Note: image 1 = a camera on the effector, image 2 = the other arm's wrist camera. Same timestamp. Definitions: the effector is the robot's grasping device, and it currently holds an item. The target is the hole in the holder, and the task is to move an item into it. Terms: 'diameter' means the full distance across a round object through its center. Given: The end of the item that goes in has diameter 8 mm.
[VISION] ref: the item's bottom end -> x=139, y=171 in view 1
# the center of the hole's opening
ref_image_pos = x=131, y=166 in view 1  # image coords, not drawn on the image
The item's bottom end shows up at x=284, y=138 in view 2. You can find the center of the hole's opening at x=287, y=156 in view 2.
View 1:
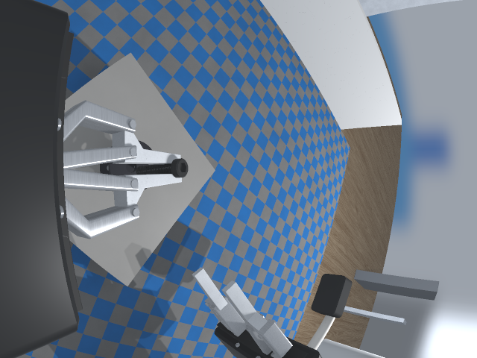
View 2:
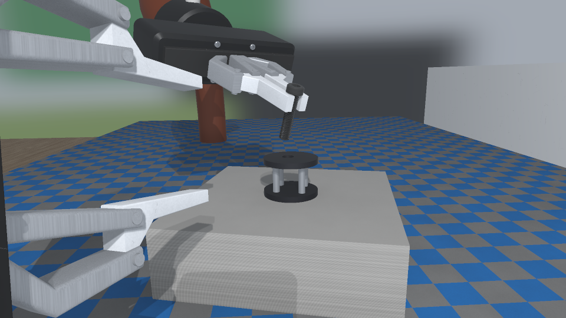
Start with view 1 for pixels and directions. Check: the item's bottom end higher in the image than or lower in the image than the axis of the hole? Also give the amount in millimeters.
3.9 mm lower

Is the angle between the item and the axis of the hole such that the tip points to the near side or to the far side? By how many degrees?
19 deg to the near side

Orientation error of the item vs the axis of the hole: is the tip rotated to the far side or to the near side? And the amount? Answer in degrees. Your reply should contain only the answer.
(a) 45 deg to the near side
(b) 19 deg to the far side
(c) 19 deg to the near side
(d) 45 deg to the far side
c
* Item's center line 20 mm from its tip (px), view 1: x=159, y=169
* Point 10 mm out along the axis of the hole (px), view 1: x=136, y=166
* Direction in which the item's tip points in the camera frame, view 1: [-0.90, 0.03, 0.43]
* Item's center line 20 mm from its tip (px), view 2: x=289, y=113
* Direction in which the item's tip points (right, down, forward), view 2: [-0.21, 0.87, 0.45]
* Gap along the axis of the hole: 14.6 mm
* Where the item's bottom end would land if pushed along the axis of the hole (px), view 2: x=284, y=157
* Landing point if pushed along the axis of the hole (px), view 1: x=132, y=171
